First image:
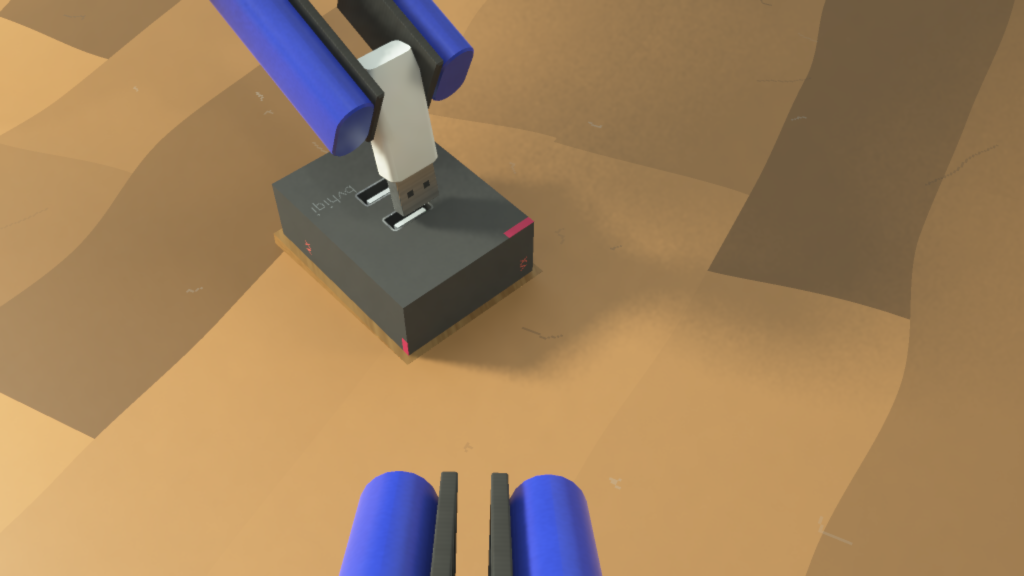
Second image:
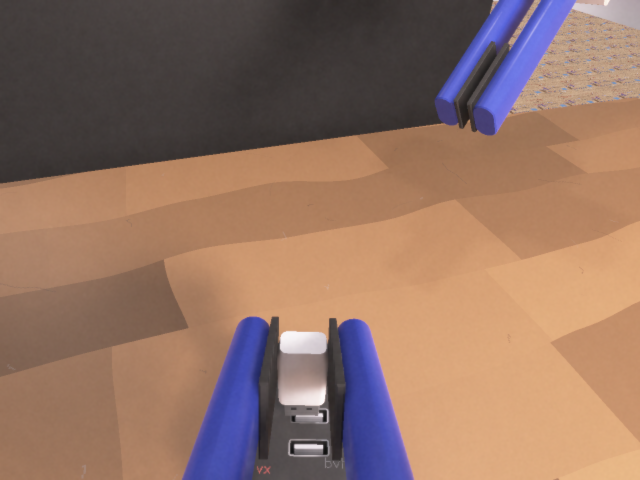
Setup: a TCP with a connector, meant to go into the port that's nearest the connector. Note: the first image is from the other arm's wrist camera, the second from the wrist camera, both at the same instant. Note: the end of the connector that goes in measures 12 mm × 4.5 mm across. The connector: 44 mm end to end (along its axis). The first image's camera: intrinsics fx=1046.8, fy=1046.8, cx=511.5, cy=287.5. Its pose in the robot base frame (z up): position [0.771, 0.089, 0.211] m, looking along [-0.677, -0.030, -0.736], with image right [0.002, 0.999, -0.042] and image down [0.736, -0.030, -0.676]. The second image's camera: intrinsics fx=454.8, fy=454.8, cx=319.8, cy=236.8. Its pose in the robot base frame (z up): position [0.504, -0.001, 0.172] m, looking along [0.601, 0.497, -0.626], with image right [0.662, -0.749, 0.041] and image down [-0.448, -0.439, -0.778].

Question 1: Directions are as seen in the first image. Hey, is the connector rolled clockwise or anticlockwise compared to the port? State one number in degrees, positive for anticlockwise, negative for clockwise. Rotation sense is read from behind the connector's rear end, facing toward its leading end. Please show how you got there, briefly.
Across its leading end, its midline runs from (399, 214) to (434, 192)
Matched to the port, that would run from (399, 214) to (434, 192)
So it's rolled about 0°
Answer: 0
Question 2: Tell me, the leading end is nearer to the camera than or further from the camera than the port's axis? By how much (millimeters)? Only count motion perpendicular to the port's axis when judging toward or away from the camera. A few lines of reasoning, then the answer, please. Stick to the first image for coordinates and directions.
The first image: leading end at (417, 203), port at (407, 213)
The second image: leading end at (301, 409), port at (309, 415)
Let g be the gap along the axis, d the offset away from the first image's camera, and s the offset to the right in the first image
s ≈ 2.7 mm
In the first image it looks 2.5 mm out along the axis: 0.69 g + 0.72 d - 0.01 s = 2.5
In the second image it looks 1.9 mm out along the axis: 0.56 g - 0.7 d + 0.45 s = 1.9
Solving: g = 2.6 mm, d = 1.1 mm
Answer: Further, 1.1 mm
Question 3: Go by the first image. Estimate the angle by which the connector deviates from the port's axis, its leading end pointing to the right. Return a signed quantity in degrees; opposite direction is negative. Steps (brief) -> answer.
Leading end at (417, 203)
30 mm back along its center line: (394, 106)
If it were straight, that would be at (409, 116)
The difference has a component of 13.5 px to the left
At about 4.14 px/mm, that's 13.5 / 4.14 = 3.3 mm
Its rear end leans asin(3.3 / 30) = 6° that way, so its leading end points to the right
Answer: 6
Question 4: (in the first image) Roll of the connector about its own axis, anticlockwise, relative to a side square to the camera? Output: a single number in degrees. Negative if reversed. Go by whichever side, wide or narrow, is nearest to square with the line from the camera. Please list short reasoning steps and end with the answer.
Across its leading end, its midline runs from (399, 214) to (434, 192)
Square to the camera, that would run from (394, 208) to (439, 198)
So it's rolled about 30° anticlockwise
Answer: 30
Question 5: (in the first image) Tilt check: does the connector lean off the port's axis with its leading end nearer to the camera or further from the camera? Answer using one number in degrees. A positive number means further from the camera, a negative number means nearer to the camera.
-9
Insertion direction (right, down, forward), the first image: [-0.01, 0.64, 0.77]
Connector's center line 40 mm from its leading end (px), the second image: (303, 350)
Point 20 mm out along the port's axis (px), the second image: (310, 379)
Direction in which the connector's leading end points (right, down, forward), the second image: [-0.04, 0.70, 0.71]
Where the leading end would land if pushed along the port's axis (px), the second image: (301, 413)
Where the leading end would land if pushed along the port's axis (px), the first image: (417, 209)
